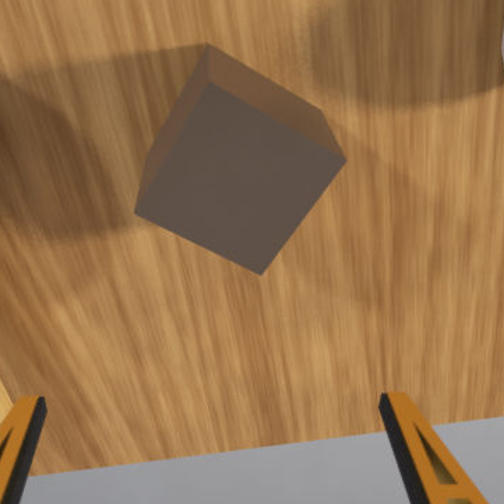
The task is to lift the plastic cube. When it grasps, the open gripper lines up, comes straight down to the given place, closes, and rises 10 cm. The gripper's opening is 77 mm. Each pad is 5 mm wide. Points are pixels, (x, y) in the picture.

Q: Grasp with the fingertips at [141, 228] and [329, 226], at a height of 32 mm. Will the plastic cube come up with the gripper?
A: No
